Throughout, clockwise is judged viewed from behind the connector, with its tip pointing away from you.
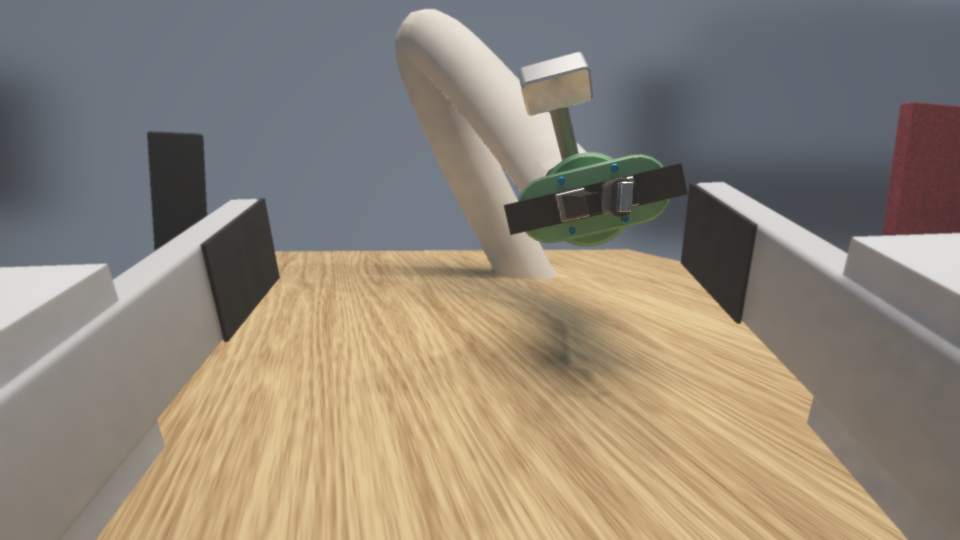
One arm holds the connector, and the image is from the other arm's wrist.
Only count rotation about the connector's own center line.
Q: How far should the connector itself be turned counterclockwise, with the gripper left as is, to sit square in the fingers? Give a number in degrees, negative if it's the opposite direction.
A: -16
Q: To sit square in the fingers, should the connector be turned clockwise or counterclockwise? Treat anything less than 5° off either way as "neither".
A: clockwise
